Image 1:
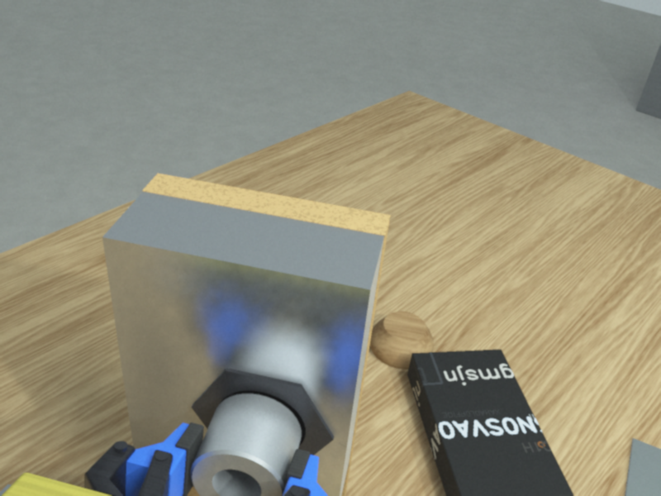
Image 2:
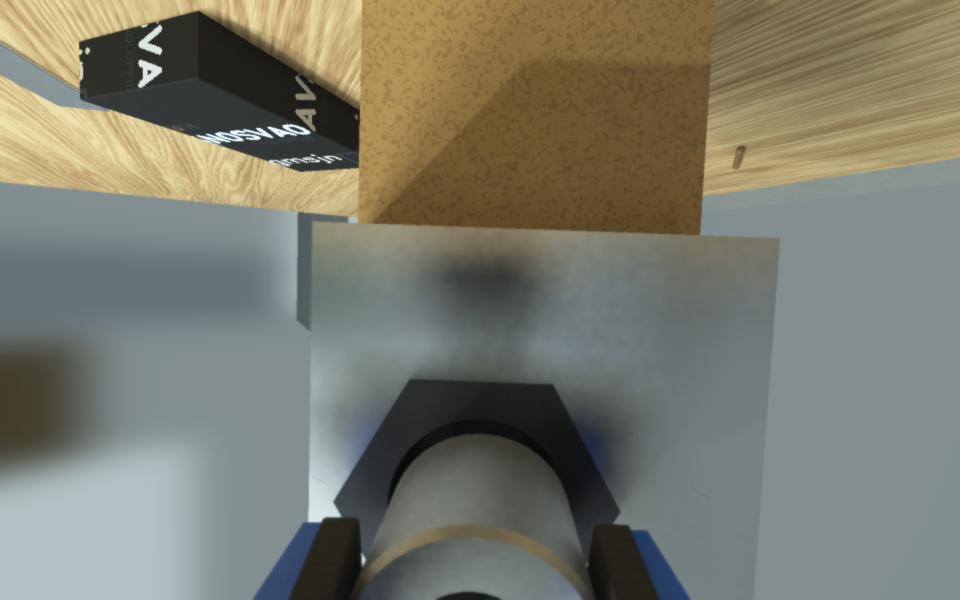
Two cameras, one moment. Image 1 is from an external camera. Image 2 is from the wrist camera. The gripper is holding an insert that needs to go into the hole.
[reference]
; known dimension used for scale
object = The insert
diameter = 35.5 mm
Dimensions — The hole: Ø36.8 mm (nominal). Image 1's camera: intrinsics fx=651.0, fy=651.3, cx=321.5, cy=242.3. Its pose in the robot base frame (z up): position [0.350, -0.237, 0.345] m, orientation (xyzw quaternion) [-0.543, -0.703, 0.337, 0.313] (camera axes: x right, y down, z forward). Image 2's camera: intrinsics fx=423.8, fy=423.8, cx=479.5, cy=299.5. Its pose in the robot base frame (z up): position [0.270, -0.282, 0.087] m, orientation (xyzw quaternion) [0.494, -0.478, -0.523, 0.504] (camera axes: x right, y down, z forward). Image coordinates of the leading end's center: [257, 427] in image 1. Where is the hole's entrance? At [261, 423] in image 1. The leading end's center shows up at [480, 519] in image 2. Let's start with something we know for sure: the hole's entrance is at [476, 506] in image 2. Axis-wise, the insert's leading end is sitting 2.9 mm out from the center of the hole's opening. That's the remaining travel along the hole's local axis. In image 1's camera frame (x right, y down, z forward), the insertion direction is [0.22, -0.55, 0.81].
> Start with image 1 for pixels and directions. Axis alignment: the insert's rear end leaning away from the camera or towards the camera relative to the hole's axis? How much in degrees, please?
Towards, 3.7 deg
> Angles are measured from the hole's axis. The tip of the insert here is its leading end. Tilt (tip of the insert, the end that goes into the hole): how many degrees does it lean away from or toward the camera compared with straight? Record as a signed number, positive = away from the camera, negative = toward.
3.7°
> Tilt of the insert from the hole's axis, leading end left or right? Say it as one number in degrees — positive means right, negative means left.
-1.3
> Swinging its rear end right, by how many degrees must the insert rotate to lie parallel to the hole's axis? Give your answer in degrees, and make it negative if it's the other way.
-1.3
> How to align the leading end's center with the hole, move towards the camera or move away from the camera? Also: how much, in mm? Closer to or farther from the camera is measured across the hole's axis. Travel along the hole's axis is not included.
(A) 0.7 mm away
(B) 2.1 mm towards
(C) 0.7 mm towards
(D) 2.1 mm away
A
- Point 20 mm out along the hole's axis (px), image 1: [245, 464]
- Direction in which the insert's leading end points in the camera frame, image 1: [0.17, -0.51, 0.84]
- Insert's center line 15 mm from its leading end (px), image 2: [476, 576]
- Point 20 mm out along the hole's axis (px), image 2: [475, 575]
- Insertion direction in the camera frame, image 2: [0.00, -0.05, 1.00]
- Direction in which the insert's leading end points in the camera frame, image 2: [0.04, -0.11, 0.99]
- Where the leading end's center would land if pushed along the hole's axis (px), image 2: [480, 511]
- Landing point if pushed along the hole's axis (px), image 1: [259, 421]
